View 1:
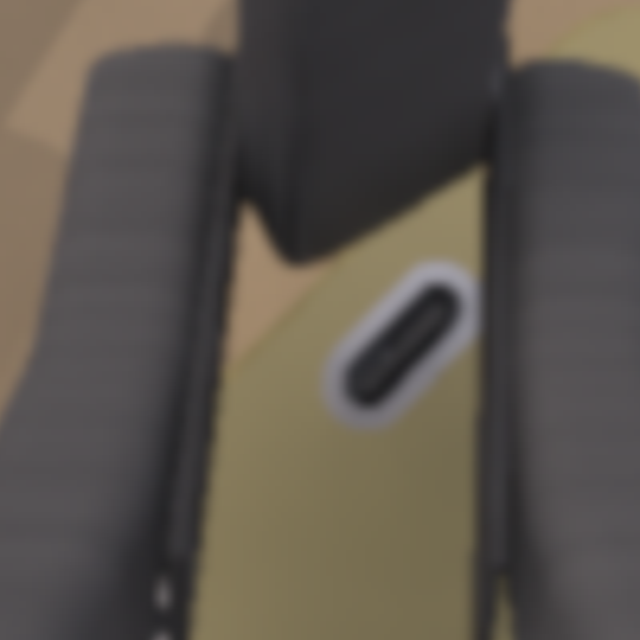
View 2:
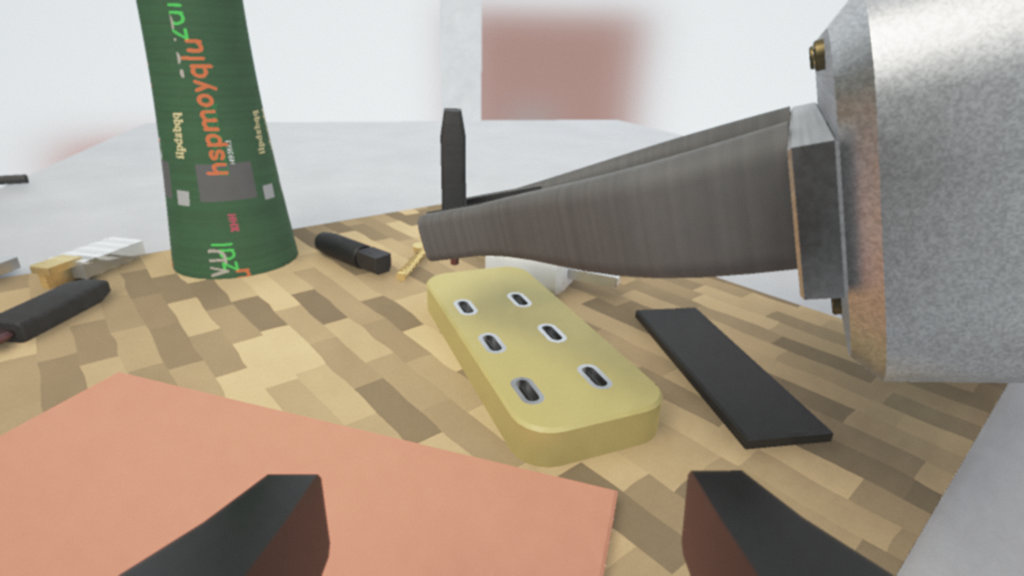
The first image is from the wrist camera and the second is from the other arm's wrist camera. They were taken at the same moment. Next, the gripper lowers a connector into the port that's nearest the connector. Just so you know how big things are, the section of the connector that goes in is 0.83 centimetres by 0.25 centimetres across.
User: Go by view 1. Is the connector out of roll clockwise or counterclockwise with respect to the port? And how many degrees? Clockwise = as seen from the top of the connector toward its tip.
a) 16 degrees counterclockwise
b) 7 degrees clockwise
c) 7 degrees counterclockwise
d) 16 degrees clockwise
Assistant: d

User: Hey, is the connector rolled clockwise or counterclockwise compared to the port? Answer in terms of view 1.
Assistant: Clockwise

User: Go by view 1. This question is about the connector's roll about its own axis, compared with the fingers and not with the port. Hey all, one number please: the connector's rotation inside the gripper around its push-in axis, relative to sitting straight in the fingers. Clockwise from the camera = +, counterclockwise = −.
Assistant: -32°

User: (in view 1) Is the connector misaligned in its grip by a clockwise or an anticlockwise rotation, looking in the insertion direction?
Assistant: Anticlockwise

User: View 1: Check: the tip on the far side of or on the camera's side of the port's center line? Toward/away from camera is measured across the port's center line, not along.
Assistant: Far side
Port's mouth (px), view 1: (403, 344)
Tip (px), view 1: (362, 217)
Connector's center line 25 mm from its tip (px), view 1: (376, 27)
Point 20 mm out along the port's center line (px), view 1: (417, 224)
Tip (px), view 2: (454, 260)
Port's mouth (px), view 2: (465, 307)
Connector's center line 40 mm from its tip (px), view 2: (452, 116)
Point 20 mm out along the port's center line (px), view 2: (465, 244)
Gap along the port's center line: 1.6 cm
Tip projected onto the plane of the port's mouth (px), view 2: (455, 309)
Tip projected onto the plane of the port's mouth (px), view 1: (355, 312)
